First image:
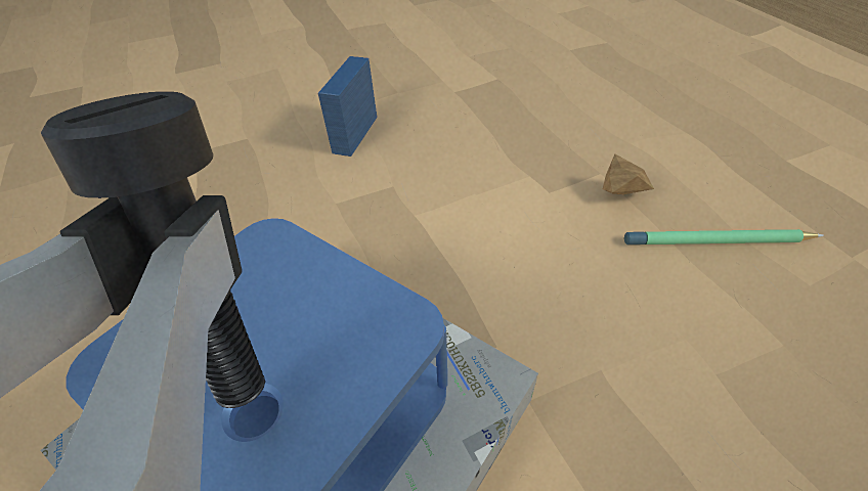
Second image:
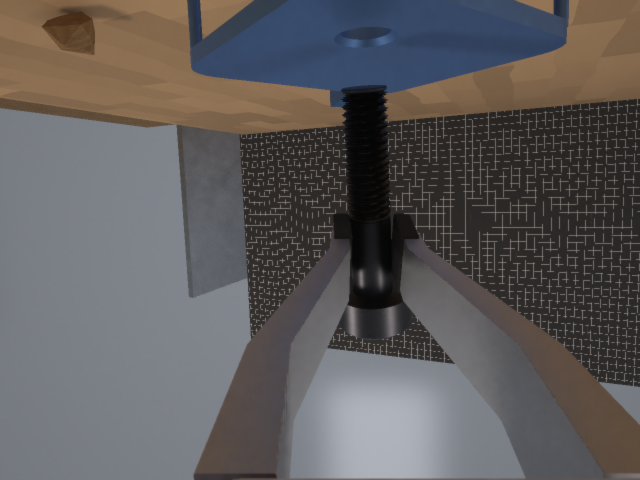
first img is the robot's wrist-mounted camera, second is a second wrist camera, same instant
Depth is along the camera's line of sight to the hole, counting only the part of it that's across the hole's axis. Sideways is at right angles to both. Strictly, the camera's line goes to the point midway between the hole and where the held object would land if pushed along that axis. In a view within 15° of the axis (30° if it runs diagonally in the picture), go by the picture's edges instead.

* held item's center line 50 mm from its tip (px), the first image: (185,260)
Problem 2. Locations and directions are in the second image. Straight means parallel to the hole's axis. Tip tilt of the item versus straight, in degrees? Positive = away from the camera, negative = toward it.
-15°
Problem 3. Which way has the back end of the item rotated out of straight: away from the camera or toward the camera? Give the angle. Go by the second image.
Away from the camera, 15°
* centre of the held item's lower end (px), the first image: (240,389)
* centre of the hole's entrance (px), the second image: (365,37)
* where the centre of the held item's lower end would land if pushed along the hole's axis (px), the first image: (255,409)
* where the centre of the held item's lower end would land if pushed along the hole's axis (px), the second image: (362,38)
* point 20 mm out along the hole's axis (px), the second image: (367,100)
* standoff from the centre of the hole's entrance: 15 mm
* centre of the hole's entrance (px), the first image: (252,411)
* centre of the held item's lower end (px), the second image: (363,87)
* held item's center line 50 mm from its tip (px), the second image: (369,227)
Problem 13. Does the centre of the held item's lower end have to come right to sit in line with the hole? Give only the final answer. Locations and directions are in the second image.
yes
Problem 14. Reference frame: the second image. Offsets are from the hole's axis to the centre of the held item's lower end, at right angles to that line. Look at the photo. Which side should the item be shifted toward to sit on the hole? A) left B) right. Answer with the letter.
B
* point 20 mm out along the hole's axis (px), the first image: (232,384)
